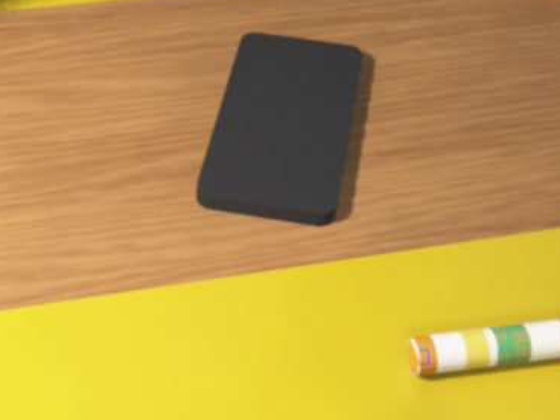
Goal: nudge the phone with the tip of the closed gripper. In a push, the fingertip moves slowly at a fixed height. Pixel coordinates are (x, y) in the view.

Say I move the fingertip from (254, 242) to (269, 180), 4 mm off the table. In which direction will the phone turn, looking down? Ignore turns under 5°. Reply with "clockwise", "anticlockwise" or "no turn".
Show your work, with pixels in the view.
In the view, it goes mostly up.
The center of mass is at (284, 121).
The push's line passes through the center of mass.
Pushing up, through the center of mass, slides it with almost no turn.
Answer: no turn
